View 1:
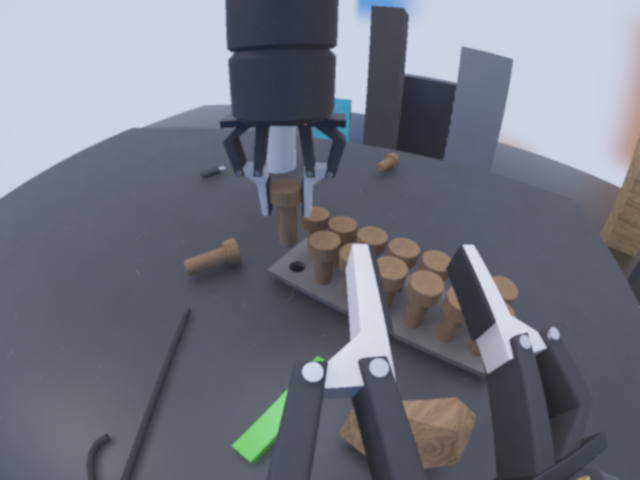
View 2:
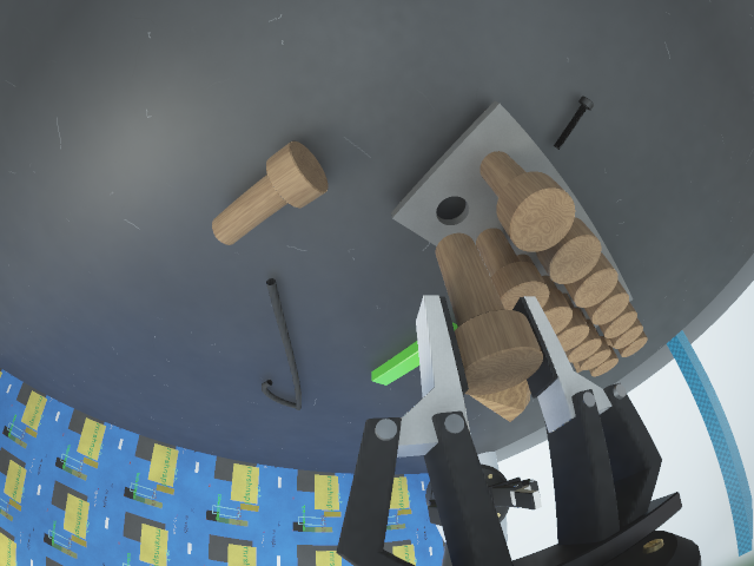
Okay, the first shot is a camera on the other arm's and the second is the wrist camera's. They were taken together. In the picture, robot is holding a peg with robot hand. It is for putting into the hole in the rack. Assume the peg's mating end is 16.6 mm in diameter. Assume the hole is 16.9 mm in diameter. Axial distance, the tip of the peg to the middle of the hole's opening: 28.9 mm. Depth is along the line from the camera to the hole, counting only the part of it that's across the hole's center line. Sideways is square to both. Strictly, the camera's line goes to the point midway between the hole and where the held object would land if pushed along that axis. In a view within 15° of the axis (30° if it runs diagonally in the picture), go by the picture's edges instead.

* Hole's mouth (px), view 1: (297, 266)
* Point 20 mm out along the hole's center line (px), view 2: (464, 234)
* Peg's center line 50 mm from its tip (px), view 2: (492, 349)
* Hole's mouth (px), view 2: (452, 211)

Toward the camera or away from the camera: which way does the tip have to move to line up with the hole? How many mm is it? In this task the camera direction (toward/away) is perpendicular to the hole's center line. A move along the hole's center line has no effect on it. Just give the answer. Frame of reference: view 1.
Toward, 0.8 mm
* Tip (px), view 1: (288, 243)
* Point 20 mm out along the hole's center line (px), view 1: (296, 250)
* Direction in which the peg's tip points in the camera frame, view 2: [-0.07, -0.72, 0.69]
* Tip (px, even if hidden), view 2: (454, 246)
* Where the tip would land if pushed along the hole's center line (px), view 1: (290, 266)
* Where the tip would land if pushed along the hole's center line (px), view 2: (438, 210)
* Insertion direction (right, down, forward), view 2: [-0.07, -0.72, 0.69]

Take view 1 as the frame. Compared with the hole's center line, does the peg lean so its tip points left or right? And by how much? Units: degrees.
0°
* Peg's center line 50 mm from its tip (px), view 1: (286, 195)
